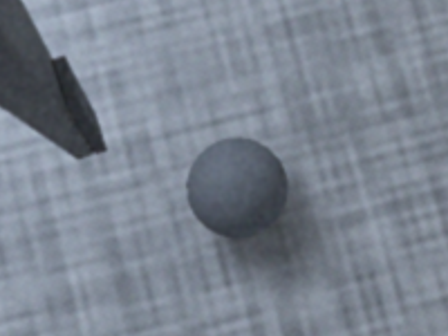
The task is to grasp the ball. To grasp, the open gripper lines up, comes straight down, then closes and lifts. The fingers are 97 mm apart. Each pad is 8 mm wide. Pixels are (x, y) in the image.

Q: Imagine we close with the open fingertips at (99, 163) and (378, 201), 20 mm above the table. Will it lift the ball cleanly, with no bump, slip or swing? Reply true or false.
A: true
